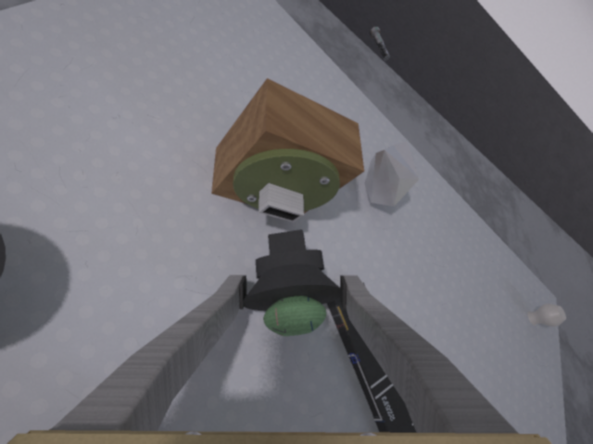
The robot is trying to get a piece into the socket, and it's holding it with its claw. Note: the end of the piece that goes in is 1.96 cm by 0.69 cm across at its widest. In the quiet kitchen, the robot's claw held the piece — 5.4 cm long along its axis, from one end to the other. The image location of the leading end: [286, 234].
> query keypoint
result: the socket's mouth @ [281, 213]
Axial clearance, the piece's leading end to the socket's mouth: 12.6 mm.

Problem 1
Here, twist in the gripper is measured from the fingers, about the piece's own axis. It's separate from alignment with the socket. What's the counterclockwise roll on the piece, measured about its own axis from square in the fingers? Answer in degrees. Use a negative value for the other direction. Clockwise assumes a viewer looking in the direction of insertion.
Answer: 6
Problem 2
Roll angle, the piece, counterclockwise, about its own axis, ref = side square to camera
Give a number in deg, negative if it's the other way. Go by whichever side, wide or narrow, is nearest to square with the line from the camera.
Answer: 6
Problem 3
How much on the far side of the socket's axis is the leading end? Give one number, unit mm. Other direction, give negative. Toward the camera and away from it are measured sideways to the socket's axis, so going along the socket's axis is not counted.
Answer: 0.1
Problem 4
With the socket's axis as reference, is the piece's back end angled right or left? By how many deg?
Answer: right, 5°
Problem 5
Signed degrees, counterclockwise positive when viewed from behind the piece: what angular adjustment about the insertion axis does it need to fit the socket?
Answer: -40
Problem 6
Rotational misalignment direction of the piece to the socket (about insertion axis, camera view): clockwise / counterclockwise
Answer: counterclockwise
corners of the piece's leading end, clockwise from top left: [268, 234], [302, 229], [303, 233], [270, 238]
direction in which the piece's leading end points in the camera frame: [-0.11, -0.89, 0.44]
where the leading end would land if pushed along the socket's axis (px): [285, 214]
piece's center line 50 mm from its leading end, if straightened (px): [286, 325]
